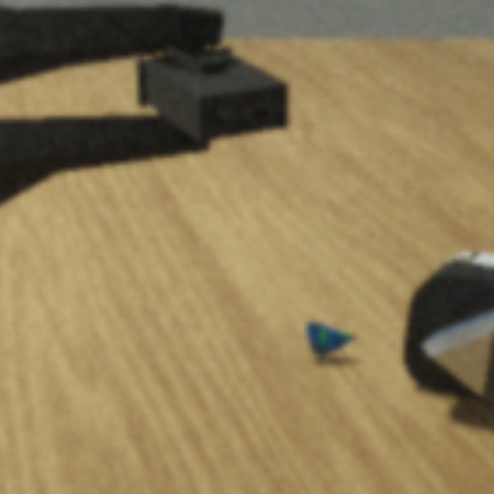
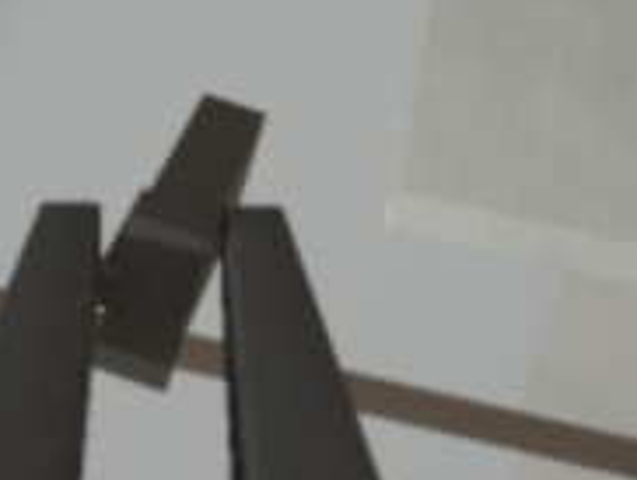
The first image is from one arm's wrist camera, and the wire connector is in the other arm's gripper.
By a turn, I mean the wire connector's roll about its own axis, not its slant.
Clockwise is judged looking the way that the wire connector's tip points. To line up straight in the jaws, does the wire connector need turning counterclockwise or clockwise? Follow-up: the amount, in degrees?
Counterclockwise, 13°
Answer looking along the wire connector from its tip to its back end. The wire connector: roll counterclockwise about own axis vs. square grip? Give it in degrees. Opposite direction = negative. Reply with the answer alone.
+13
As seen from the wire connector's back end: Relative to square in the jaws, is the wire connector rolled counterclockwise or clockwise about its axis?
Clockwise
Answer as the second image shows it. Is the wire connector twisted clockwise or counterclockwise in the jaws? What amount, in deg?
Clockwise, 13°
